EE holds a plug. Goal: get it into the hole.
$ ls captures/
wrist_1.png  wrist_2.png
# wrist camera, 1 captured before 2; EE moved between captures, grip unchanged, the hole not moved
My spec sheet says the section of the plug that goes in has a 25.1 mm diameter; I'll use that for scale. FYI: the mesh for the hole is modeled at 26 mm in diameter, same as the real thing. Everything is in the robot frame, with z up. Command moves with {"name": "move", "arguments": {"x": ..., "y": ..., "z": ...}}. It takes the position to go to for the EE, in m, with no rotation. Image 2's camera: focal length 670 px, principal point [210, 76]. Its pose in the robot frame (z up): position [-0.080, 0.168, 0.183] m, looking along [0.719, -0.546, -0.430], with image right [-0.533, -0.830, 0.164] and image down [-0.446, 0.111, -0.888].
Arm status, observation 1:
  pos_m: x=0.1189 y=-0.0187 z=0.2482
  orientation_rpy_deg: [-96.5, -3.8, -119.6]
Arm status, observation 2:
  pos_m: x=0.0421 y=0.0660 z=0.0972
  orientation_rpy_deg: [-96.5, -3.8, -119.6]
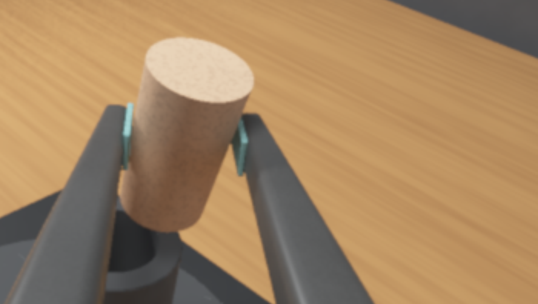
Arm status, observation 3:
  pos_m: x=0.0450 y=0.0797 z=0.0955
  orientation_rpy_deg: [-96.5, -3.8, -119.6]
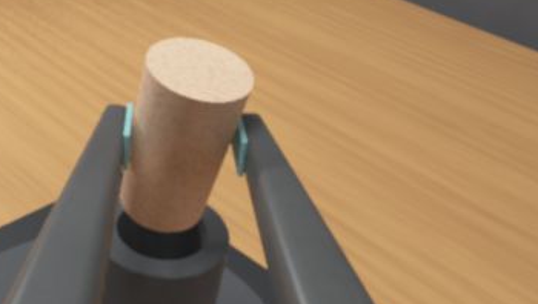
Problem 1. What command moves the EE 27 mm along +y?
{"name": "move", "arguments": {"x": 0.0450, "y": 0.1067, "z": 0.0955}}
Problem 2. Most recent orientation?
[-96.5, -3.8, -119.6]
